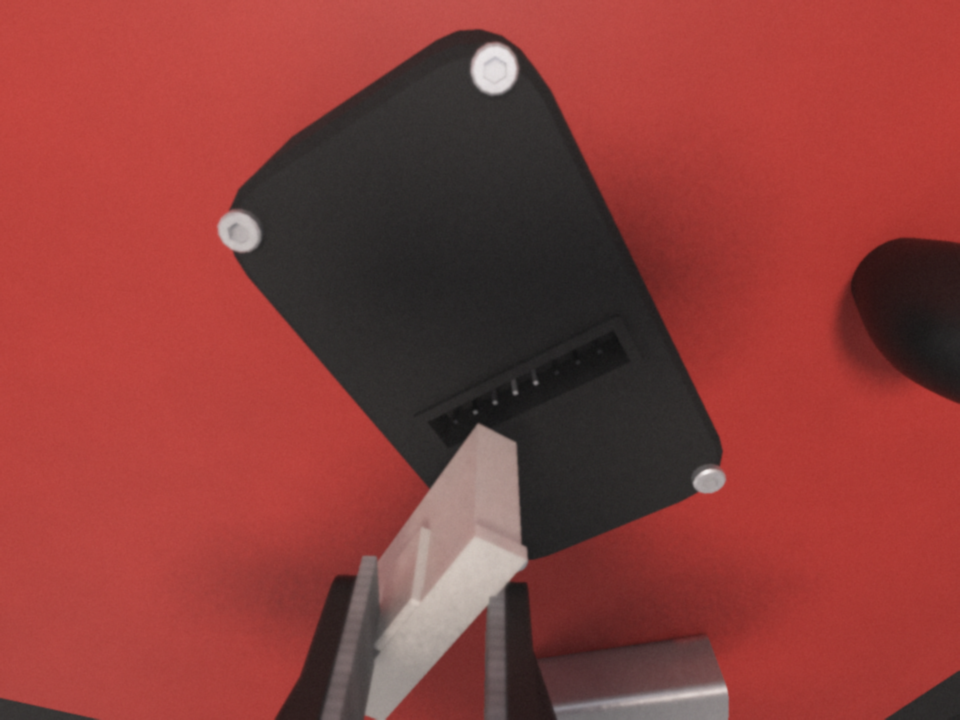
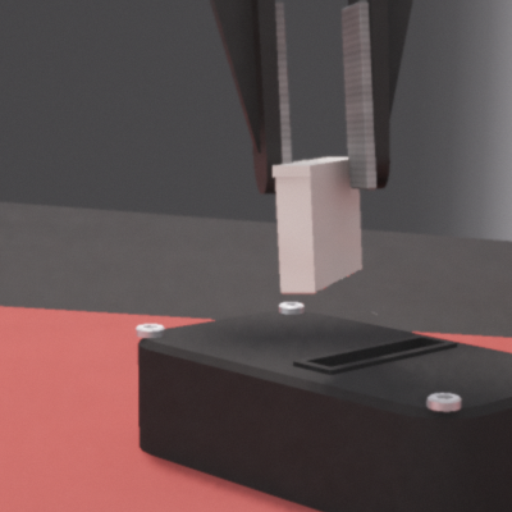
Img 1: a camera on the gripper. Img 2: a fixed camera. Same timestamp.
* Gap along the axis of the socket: 17.5 mm
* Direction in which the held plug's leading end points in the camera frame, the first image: [0.02, -0.48, 0.87]
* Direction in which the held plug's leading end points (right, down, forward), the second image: [0.02, 0.98, 0.17]
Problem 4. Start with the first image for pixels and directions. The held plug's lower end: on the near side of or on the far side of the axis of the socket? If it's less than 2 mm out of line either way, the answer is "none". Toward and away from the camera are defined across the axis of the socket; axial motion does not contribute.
Far side
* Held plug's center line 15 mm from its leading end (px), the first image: (430, 583)
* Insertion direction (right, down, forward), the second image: [-0.04, 0.98, 0.20]
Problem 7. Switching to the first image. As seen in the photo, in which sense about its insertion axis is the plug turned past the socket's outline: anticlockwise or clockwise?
anticlockwise
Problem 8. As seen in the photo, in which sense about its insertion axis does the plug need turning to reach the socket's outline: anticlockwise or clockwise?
clockwise
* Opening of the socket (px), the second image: (378, 351)
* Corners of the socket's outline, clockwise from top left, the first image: (427, 422), (613, 329), (630, 361), (448, 448)
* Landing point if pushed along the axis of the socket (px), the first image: (441, 441)
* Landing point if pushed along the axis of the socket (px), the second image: (322, 365)
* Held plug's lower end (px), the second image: (324, 281)
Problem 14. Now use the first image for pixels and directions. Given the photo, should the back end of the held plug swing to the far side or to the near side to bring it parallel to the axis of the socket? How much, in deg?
3° to the far side
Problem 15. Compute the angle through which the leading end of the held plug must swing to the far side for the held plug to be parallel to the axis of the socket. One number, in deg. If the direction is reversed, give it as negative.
-3
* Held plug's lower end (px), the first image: (438, 510)
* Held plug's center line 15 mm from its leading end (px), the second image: (321, 206)
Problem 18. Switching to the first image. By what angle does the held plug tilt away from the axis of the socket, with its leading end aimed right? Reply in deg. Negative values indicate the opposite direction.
3
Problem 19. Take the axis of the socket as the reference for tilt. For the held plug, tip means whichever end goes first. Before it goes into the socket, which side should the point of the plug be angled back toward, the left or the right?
It should be angled back toward the left.
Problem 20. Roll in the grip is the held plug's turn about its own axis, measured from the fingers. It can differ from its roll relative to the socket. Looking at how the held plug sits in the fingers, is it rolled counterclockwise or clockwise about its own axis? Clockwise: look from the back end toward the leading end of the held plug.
Clockwise
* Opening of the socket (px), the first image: (526, 392)
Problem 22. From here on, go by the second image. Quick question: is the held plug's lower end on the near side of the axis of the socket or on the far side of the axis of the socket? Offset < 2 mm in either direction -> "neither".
Near side
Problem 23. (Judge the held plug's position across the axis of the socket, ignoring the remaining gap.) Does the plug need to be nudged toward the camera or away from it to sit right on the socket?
Away from it
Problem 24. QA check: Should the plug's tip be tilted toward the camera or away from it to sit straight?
The tip should be tilted 2° away from the camera.
